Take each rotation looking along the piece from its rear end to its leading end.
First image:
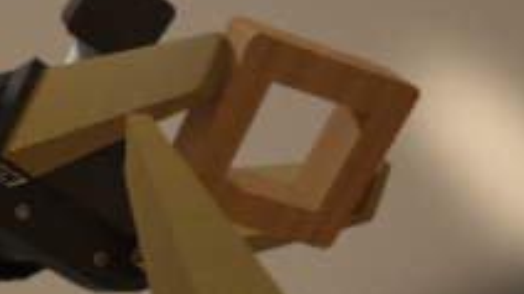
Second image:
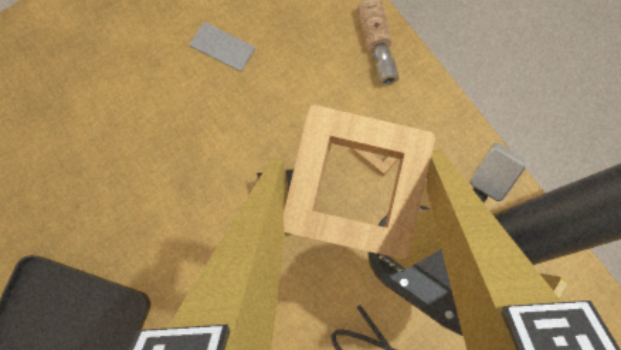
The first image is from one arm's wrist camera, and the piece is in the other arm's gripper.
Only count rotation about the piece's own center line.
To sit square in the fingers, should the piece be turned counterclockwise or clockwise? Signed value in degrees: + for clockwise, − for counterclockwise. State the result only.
-16
